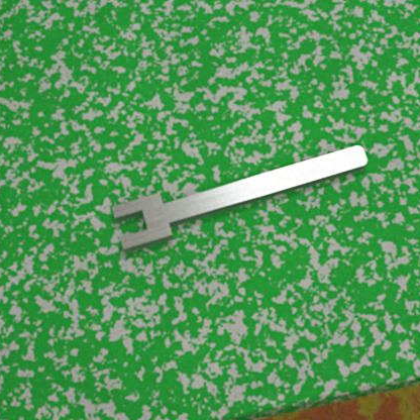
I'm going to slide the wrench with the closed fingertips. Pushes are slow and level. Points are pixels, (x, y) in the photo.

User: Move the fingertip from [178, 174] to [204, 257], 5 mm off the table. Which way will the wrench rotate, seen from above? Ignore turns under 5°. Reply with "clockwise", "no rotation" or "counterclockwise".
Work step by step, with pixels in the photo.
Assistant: In the photo, it goes mostly down.
The center of mass is at [231, 196].
The push's line passes left of the center of mass.
Pushing down, left of the center of mass, turns it counterclockwise.
Answer: counterclockwise
